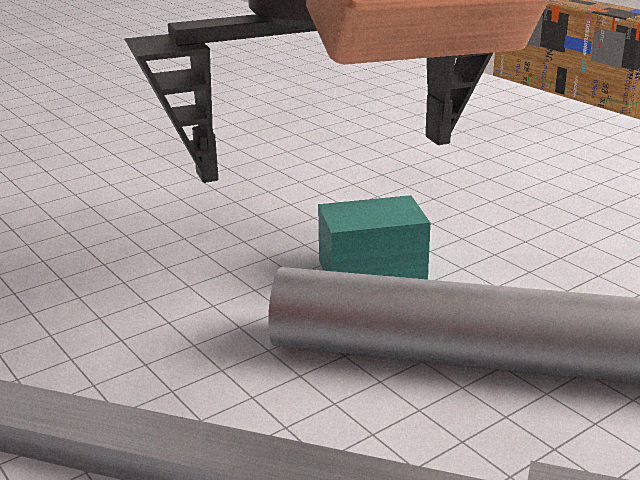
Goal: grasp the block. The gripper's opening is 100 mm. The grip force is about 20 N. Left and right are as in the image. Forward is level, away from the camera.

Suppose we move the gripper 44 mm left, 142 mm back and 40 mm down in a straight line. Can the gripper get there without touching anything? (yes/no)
no
